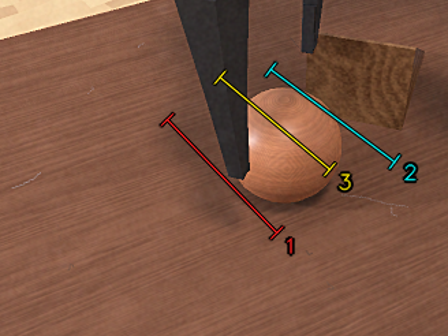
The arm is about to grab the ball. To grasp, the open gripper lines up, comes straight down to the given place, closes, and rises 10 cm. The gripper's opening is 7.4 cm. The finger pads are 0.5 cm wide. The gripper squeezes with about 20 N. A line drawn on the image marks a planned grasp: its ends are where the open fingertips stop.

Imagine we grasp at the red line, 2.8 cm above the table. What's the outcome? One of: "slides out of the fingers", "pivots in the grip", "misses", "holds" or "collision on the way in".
misses
